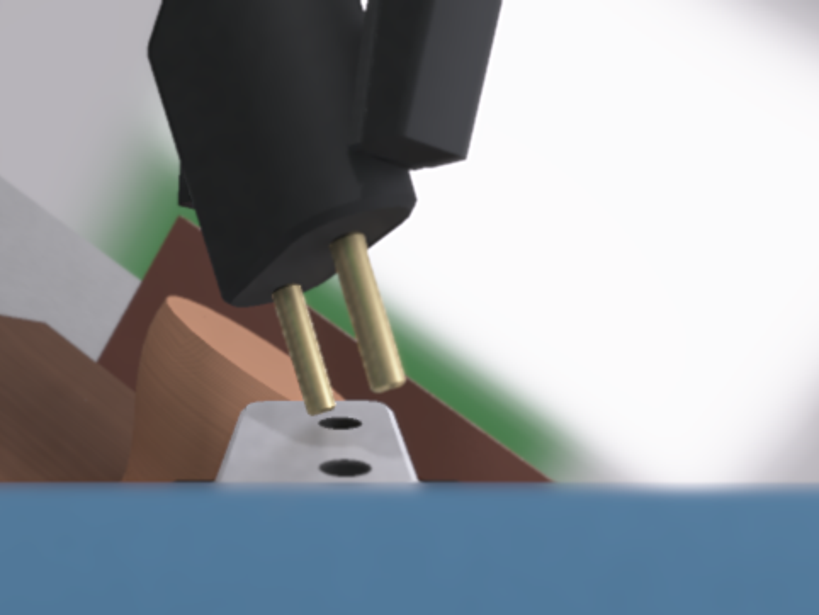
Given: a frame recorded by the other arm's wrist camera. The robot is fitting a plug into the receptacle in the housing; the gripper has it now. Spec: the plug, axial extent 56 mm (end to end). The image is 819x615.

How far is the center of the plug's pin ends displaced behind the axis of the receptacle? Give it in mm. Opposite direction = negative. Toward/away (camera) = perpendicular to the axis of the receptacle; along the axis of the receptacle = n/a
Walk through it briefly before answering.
Tip at (353, 402), receptacle at (342, 443)
Gap along the axis ≈ 5.1 mm
Pushed straight in, it lands at (352, 438)
Its miss has a component of 5.1 px away from the viewer
Scale that way ≈ 2.28 px/mm
Offset = 5.1 / 2.28 = 2.2 mm
So: +2.2
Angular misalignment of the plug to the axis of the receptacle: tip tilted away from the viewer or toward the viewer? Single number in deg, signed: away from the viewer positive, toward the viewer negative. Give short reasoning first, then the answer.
If it were straight, the plug would be seen about 75° from end-on
It's seen about 92° from end-on
Its back end leans 92 - 75 = 17° away from the viewer, so its tip points toward the viewer
So: -17
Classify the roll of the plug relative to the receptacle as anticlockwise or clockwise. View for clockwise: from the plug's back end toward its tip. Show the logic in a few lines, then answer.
Across its tip, its midline runs from (340, 405) to (366, 398)
Matched to the receptacle, that would run from (338, 406) to (368, 397)
So it's rolled about 29° anticlockwise
So: anticlockwise
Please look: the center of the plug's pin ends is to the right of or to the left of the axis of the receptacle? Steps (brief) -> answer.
Tip at (353, 402), receptacle at (342, 443)
Gap along the axis ≈ 5.1 mm
Pushed straight in, it lands at (352, 438)
Its miss has a component of 9.8 px to the right
Scale that way ≈ 7.37 px/mm
Offset = 9.8 / 7.37 = 1.3 mm
So: right
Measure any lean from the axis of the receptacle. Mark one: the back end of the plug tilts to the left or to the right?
left
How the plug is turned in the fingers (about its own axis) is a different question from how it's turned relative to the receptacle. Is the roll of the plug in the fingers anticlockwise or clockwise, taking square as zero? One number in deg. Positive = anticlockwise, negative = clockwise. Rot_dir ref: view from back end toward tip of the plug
-2
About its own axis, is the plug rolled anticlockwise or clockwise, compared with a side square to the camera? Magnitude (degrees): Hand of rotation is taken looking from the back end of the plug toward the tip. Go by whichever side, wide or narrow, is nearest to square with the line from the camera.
anticlockwise, 30°
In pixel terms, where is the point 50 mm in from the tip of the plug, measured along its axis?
(242, 29)
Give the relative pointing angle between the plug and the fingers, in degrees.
25°
